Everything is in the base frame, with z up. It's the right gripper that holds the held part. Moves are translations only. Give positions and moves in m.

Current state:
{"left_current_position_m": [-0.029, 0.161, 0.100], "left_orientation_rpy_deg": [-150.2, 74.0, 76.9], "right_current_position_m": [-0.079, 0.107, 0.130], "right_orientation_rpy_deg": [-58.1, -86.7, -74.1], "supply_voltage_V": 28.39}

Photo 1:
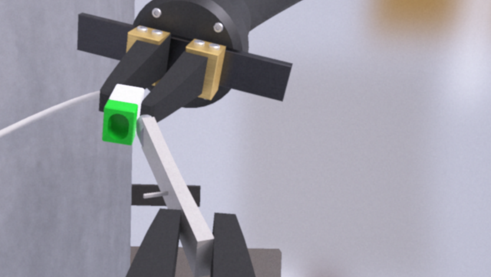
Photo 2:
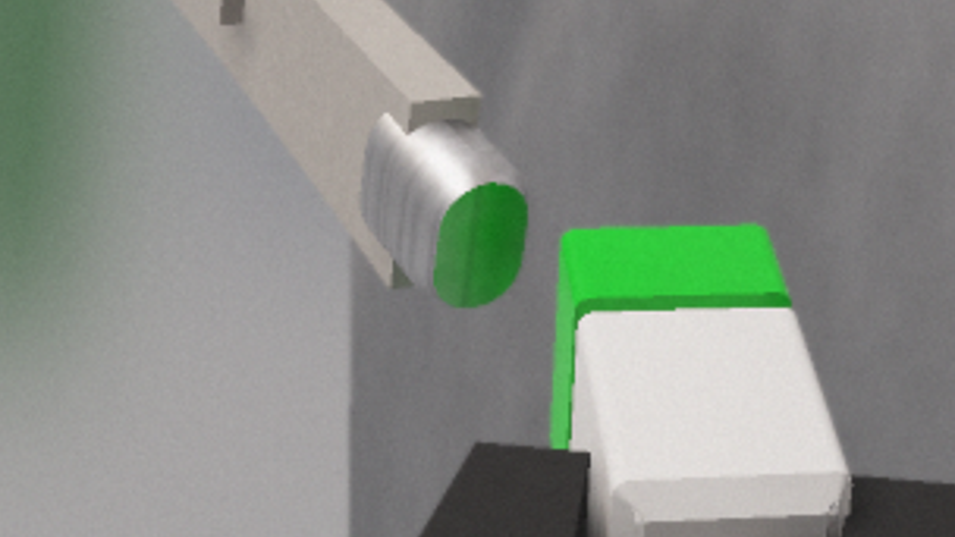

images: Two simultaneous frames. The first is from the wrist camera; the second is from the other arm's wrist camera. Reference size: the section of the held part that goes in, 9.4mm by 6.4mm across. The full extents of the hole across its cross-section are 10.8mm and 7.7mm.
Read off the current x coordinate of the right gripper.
-0.079
